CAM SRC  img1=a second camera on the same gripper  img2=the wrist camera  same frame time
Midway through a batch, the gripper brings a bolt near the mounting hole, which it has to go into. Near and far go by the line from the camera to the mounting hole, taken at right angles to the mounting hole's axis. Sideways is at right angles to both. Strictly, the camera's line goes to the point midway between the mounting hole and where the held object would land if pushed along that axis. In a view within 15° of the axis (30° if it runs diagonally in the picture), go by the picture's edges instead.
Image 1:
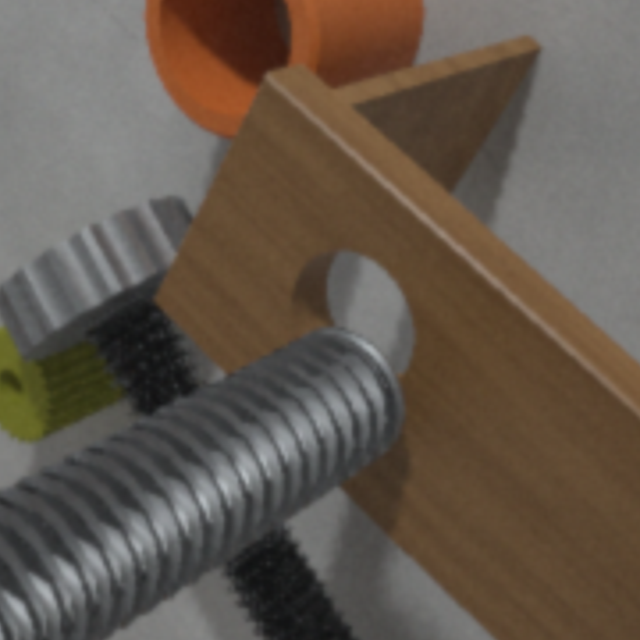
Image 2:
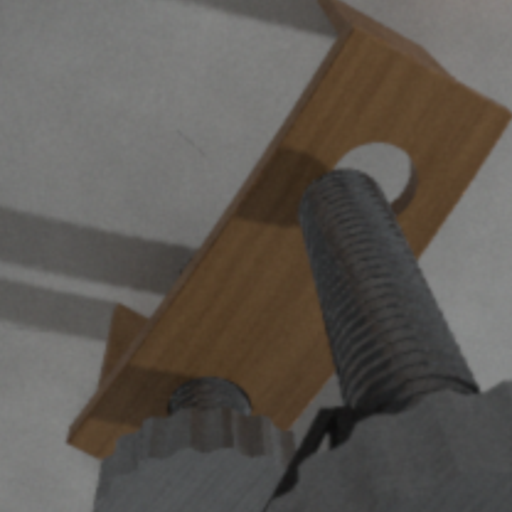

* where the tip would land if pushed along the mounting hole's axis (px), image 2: (338, 198)
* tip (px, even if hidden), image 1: (348, 393)
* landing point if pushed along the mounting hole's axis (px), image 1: (369, 380)
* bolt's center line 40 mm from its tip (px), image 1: (84, 547)
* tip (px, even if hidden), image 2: (341, 206)
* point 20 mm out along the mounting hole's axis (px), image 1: (233, 383)
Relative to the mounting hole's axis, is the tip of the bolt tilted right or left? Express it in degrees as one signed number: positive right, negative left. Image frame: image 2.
0
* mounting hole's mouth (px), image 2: (373, 184)
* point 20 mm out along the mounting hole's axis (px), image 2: (394, 227)
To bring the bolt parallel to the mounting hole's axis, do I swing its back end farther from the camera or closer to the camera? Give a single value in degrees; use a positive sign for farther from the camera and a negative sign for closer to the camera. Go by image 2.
0
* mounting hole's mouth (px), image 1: (350, 322)
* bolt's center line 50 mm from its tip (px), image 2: (392, 349)
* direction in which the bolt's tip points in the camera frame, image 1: [0.57, -0.22, 0.79]
